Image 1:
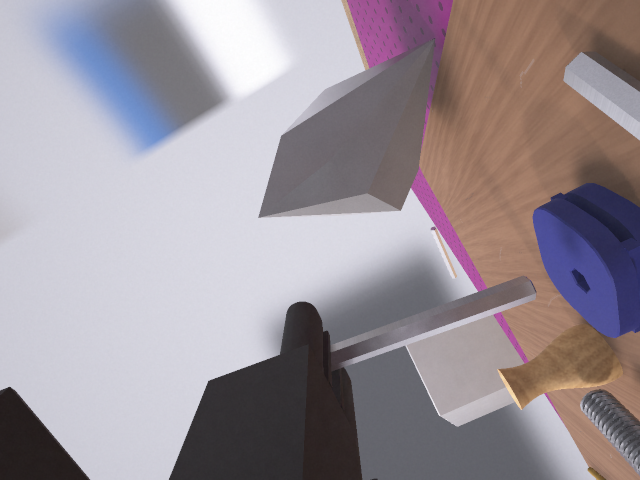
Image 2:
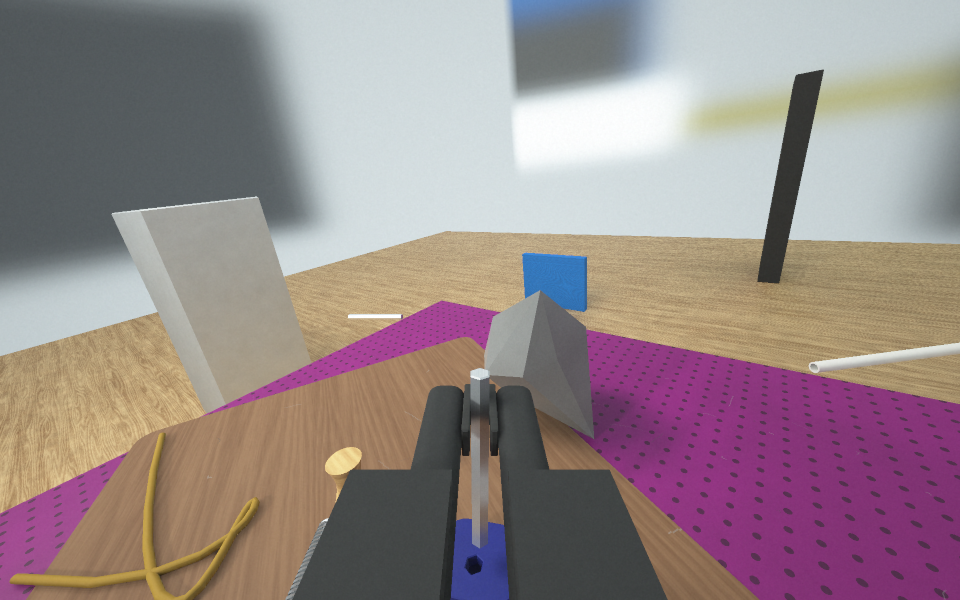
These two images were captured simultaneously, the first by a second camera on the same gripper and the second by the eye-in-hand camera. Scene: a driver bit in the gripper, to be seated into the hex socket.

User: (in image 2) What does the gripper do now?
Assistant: Tilt the driver bit's tail end 6° left, pivoting on its tip. Turn it 15° clockwise, as seen from its tail end. Shift the driver bit 3.8 mm left and 0.8 mm towards the camera. Then push it straight in.
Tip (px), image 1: [530, 286]
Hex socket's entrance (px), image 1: [579, 280]
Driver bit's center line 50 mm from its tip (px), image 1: [358, 348]
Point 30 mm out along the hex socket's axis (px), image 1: [474, 329]
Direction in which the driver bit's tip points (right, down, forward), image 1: [0.92, -0.37, -0.13]
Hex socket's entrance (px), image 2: [474, 564]
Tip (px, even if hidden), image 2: [479, 540]
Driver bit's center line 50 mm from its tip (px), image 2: [479, 436]
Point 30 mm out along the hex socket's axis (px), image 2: [465, 510]
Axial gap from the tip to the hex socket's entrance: 11.6 mm
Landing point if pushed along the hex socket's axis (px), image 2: [483, 559]
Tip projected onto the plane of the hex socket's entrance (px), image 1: [572, 267]
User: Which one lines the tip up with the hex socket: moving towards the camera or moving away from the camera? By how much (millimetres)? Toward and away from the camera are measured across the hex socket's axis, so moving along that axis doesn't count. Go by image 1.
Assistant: Away, 1.0 mm
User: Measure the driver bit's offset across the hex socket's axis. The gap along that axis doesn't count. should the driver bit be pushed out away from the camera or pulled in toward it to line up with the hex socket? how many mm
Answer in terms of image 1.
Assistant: pushed out away from the camera, 1.0 mm
